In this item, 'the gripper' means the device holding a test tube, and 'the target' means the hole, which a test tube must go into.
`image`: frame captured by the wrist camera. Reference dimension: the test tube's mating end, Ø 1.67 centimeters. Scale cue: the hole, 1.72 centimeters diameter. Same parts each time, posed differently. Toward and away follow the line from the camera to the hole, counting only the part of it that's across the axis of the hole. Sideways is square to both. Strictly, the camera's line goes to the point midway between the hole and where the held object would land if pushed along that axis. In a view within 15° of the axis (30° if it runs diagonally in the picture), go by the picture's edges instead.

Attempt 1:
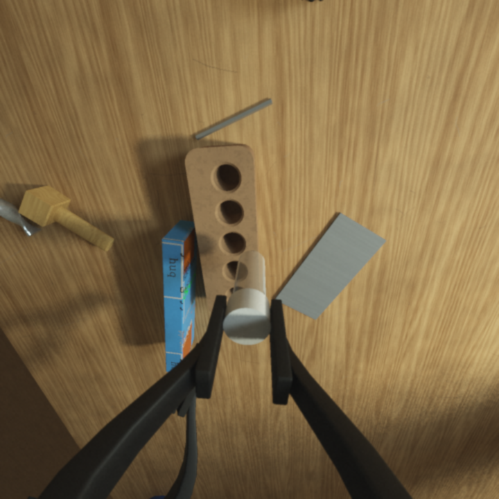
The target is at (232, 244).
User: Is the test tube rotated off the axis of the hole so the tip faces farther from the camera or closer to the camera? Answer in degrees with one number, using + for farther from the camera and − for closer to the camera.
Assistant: 0

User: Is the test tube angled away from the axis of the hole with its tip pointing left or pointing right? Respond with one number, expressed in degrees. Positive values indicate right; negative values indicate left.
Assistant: 0
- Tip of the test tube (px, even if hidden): (251, 261)
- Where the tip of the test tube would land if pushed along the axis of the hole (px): (252, 245)

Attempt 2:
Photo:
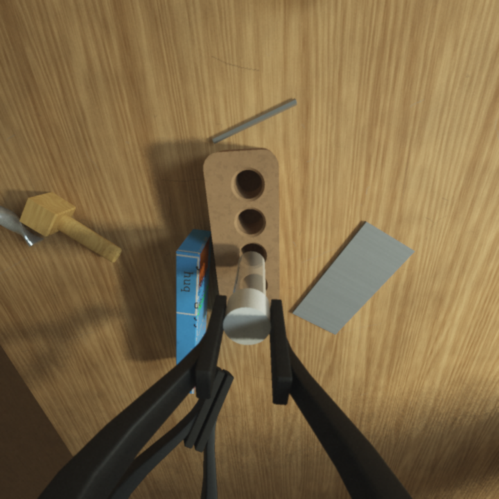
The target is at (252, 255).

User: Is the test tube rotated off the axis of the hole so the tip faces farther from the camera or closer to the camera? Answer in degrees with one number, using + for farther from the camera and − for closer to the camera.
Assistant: 0

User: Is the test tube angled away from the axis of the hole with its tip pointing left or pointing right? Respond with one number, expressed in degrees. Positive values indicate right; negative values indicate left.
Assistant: 0
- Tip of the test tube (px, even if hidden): (251, 262)
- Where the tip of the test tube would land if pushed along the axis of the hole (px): (252, 255)

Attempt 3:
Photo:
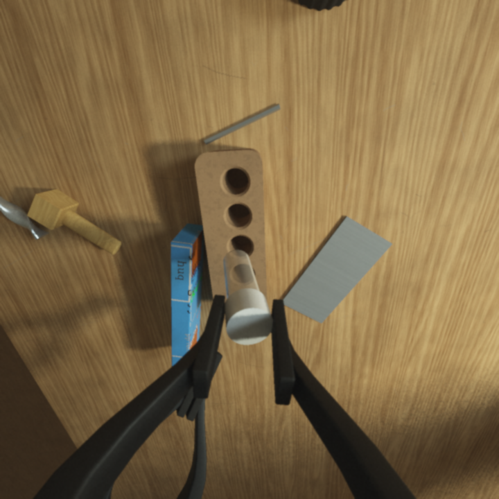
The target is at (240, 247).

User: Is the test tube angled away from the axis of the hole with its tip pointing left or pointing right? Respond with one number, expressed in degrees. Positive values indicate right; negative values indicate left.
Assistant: -11
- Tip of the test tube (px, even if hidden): (236, 260)
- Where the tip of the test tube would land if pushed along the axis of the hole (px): (239, 244)

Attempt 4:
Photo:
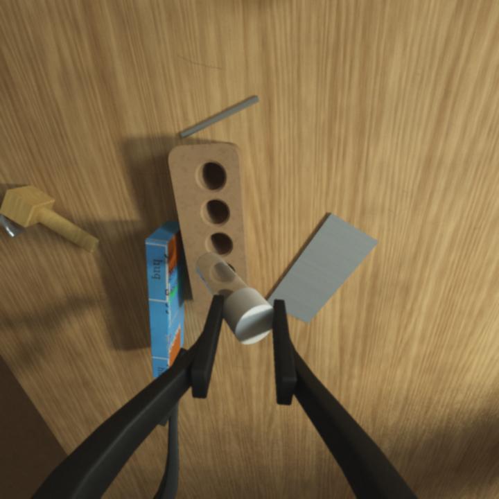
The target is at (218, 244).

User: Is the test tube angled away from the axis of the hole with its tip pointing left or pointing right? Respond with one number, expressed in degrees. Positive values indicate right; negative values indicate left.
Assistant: -29
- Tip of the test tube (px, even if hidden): (208, 264)
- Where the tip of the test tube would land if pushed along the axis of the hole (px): (215, 246)

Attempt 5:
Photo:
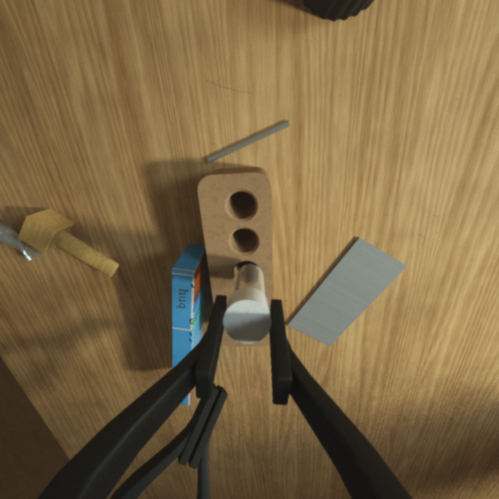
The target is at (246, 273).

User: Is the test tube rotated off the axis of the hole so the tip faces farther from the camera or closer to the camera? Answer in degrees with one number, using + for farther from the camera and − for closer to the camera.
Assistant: 11
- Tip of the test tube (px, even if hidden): (250, 275)
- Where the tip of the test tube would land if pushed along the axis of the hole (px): (250, 269)

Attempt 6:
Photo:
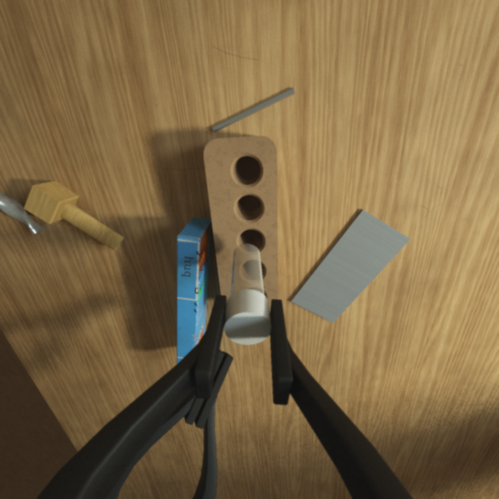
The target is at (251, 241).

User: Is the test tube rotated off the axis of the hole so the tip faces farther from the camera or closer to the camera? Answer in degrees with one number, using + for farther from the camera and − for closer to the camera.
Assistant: -7

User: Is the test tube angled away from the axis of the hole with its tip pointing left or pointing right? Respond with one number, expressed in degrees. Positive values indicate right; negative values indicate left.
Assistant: -4
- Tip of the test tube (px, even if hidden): (246, 254)
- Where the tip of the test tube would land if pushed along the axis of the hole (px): (247, 243)

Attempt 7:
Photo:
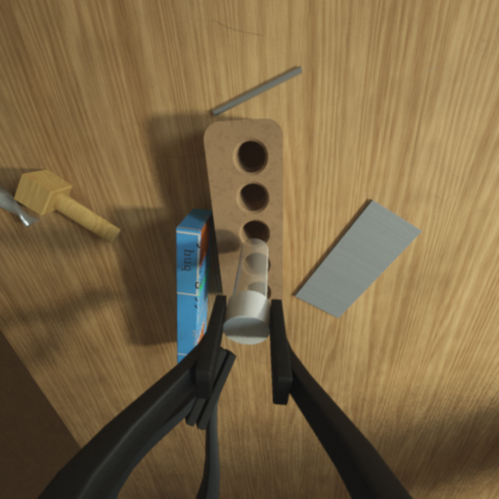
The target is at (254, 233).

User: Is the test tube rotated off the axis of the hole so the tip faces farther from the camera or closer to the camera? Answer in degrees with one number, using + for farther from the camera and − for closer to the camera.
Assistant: -11

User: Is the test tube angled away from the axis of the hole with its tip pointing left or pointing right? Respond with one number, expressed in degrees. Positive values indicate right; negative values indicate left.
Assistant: 2
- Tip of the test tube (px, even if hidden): (254, 248)
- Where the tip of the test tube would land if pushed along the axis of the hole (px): (255, 240)

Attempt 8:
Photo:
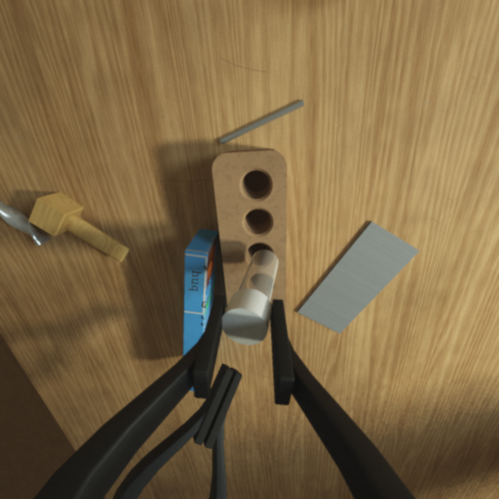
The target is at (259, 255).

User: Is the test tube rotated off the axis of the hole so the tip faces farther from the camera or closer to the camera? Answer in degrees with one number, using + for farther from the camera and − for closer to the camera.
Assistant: -2

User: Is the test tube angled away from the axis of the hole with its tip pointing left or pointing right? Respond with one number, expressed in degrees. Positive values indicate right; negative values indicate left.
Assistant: 10
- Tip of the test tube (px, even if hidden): (265, 260)
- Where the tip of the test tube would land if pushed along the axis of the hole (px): (265, 252)
